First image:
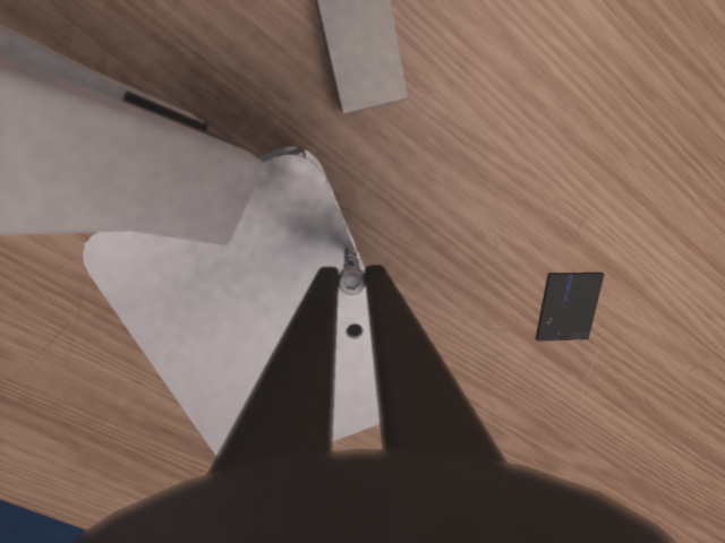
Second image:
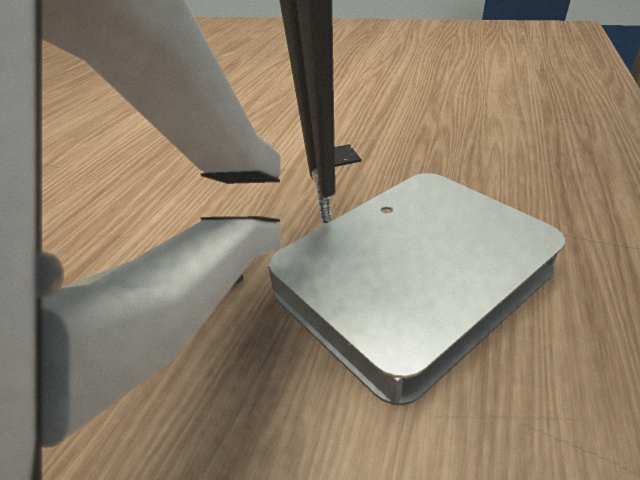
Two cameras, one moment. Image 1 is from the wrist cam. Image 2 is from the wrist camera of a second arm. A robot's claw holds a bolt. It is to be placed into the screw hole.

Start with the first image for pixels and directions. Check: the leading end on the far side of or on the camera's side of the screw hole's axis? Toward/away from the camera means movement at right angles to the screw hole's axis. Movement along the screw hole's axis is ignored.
Camera's side
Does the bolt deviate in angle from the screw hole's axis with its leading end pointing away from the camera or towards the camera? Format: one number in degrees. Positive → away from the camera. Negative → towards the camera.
+4
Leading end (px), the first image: (350, 252)
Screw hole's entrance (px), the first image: (354, 331)
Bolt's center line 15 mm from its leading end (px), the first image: (351, 267)
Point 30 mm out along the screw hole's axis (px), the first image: (363, 378)
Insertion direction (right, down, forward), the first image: [-0.11, -0.39, 0.92]
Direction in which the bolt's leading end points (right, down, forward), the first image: [-0.03, -0.34, 0.94]
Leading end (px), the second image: (326, 220)
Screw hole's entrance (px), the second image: (386, 209)
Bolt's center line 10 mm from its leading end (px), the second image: (324, 204)
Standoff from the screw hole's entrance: 3.7 mm
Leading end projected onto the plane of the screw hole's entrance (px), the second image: (326, 226)
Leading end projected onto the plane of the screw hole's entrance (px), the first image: (350, 249)
